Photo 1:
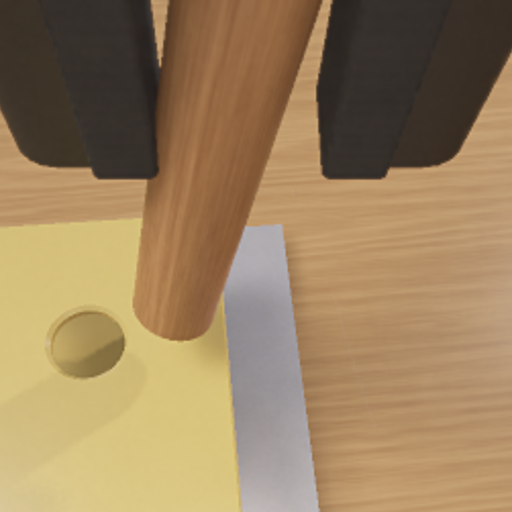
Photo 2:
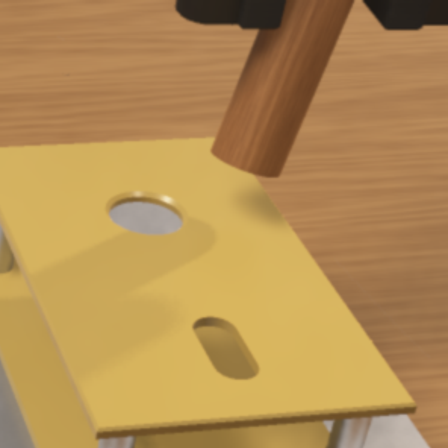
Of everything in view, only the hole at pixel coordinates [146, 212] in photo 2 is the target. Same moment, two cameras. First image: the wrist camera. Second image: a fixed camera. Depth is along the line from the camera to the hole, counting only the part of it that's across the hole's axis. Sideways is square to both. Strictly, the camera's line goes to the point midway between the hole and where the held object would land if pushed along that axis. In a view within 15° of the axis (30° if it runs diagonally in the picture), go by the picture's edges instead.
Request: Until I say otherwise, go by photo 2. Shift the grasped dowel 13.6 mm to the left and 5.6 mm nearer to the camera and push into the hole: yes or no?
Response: No. Tilt the grasped dowel's upper end 10° to the left and 14° nearer to the camera, pivoting on its tip. Then make that move, and slide it straight in.
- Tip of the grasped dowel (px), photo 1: (173, 307)
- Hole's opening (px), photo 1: (86, 341)
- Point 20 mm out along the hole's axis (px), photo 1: (40, 257)
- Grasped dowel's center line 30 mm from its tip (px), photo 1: (227, 73)
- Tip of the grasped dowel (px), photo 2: (245, 162)
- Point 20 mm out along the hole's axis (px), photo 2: (167, 98)
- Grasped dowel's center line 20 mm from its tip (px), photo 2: (296, 39)
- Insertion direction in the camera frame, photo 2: [-0.05, 0.77, 0.64]
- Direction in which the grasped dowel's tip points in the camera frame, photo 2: [-0.28, 0.84, 0.45]
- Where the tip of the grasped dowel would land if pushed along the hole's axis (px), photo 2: (234, 209)
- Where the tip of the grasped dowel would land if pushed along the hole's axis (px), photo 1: (179, 338)
